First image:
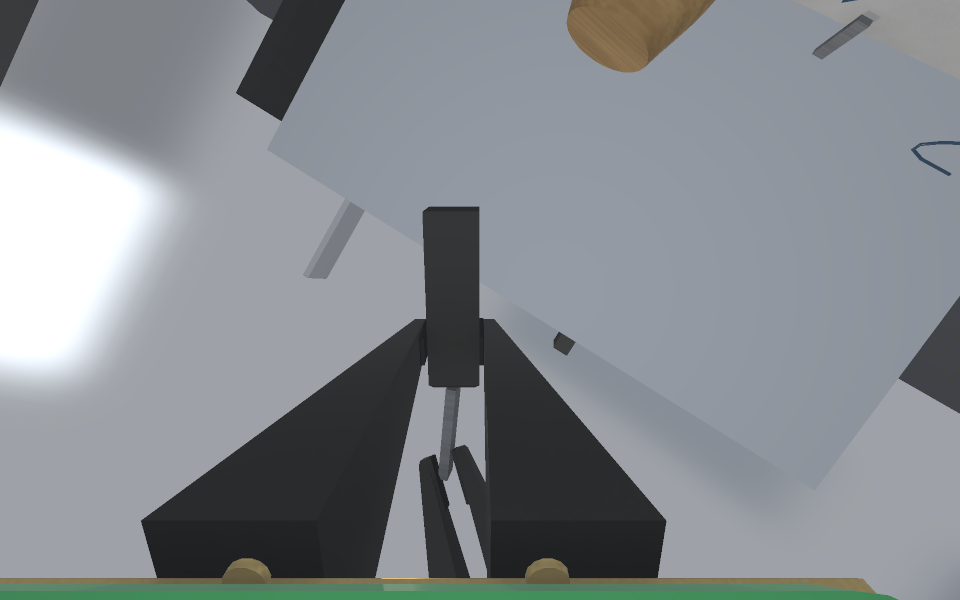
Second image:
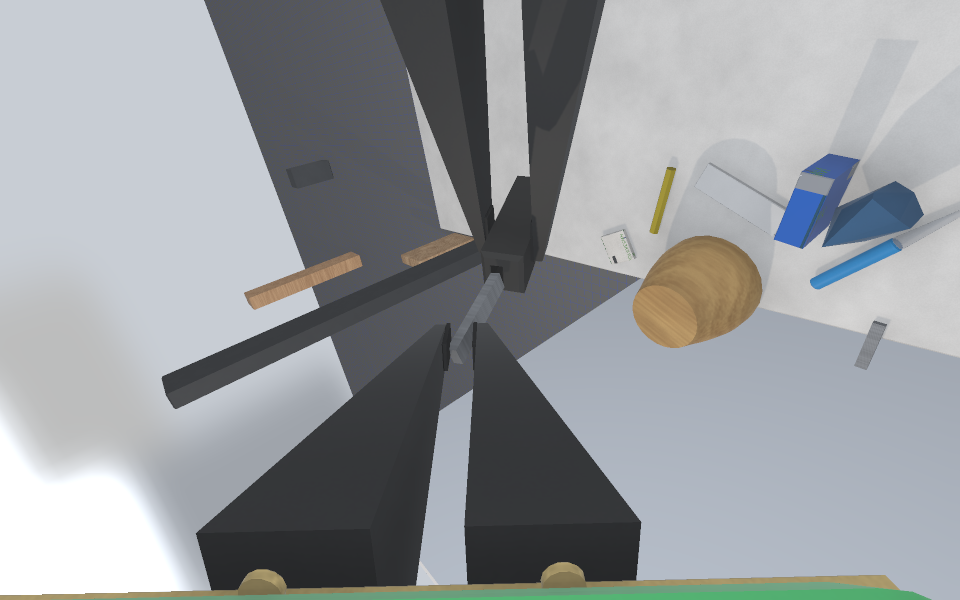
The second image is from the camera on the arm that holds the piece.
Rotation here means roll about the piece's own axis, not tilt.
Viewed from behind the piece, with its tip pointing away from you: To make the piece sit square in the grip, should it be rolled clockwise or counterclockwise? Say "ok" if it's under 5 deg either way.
clockwise
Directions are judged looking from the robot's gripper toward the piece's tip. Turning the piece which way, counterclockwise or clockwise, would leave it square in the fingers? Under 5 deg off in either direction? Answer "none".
clockwise
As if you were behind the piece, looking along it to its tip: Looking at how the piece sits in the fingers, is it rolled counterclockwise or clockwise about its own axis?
counterclockwise
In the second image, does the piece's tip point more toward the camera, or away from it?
away
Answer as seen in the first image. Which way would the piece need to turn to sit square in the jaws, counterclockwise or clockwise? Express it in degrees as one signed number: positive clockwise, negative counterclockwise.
-17.3
